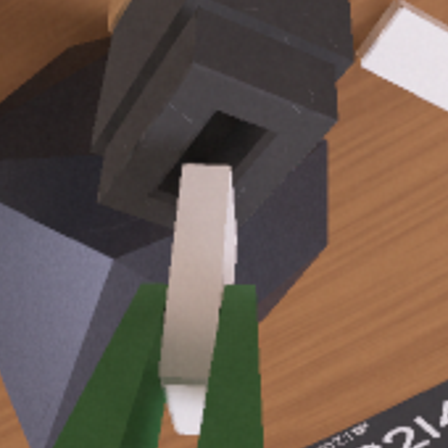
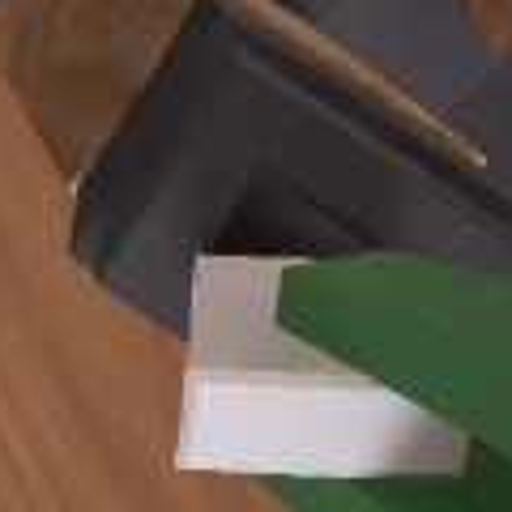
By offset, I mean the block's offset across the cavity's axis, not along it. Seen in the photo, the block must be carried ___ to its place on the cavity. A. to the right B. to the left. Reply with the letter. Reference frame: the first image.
B
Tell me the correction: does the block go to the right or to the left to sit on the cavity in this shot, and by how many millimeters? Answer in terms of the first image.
To the left, 0.6 millimeters
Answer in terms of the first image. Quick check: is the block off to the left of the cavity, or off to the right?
It's off to the right.
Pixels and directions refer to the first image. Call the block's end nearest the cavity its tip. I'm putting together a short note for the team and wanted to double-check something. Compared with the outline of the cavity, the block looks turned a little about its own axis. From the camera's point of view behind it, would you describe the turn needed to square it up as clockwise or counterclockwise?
Clockwise
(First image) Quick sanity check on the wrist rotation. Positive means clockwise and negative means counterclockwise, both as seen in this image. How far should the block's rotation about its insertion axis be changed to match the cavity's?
30°
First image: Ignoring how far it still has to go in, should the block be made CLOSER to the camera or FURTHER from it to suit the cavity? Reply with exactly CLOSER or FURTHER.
CLOSER
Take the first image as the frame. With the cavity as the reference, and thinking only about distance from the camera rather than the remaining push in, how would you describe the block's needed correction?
Closer to the camera
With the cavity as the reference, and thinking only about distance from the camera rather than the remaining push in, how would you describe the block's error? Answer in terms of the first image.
Further from the camera than the target
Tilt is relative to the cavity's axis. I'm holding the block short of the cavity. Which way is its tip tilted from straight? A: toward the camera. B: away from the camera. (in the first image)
A
